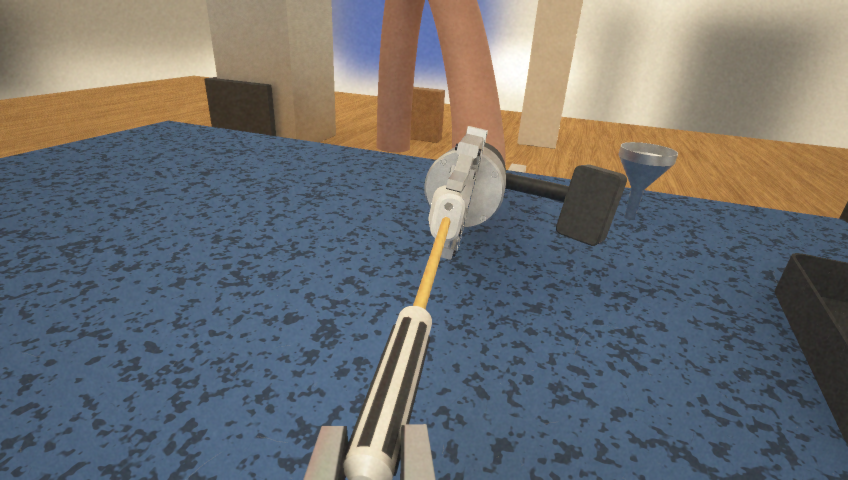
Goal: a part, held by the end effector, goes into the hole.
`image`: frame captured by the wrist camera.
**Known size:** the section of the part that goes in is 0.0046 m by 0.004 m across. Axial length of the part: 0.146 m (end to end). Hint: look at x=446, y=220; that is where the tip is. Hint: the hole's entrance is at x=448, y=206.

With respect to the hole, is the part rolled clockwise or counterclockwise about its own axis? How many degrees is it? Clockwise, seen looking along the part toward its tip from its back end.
Unclear from this view: probably between 33° clockwise and 3° clockwise. I'd look again from closer, or from another side.
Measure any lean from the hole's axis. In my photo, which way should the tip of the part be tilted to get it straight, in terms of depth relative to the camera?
Away from the camera
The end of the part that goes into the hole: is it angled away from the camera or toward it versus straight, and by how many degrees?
Toward the camera, 2°
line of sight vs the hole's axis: 17°
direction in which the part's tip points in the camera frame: [0.17, -0.43, 0.89]
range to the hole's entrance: 25.4 cm
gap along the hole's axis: 27 mm
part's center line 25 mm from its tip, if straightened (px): x=451, y=237
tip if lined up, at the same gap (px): x=453, y=221
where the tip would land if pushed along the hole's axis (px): x=442, y=205
